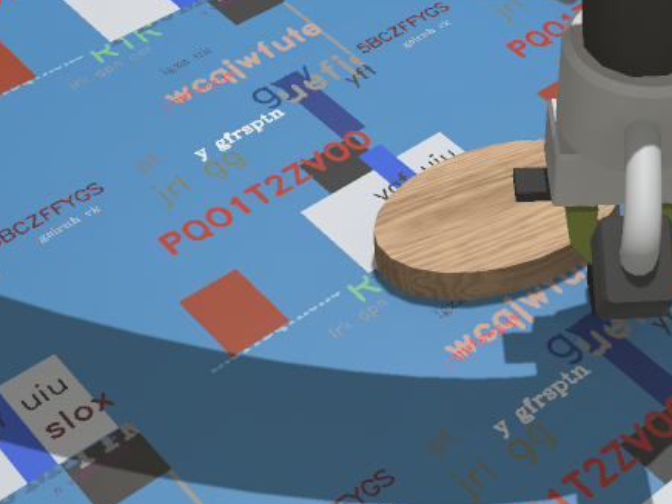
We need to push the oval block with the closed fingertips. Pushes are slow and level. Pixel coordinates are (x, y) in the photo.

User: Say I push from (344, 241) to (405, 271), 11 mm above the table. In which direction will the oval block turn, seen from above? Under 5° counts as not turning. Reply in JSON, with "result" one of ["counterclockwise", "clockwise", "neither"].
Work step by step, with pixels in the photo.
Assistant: In the photo, it goes mostly right.
The center of mass is at (499, 216).
The push's line passes below the center of mass.
Pushing right, below the center of mass, turns it counterclockwise.
Answer: {"result": "counterclockwise"}
